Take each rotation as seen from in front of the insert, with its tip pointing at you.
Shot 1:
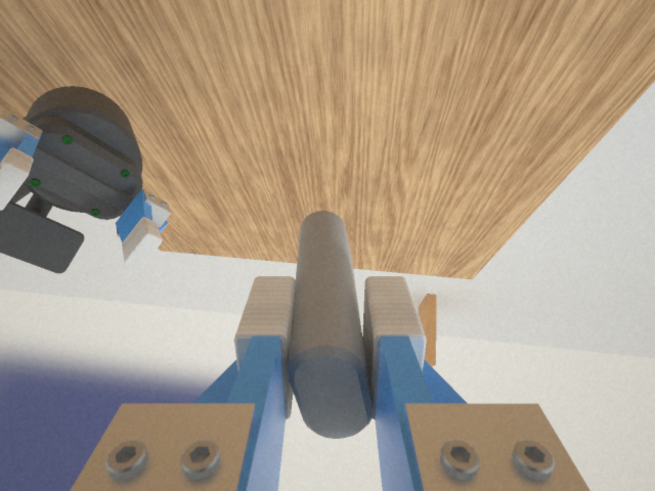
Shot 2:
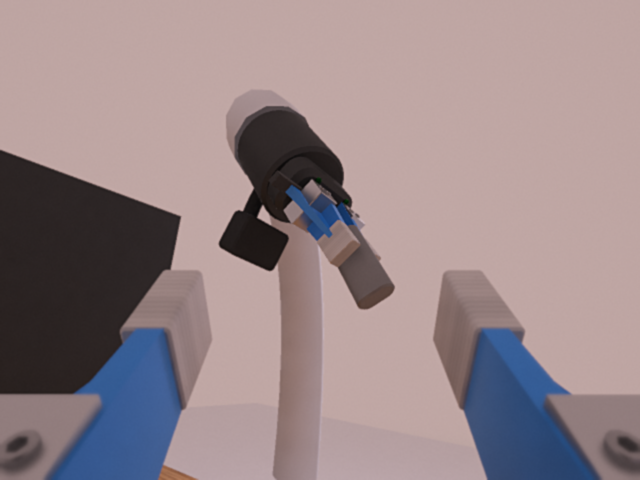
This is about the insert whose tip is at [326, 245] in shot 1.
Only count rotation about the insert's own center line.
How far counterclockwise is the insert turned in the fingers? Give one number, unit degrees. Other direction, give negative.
-11
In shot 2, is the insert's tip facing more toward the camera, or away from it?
Toward
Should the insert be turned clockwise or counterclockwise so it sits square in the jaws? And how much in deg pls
Counterclockwise, 11°
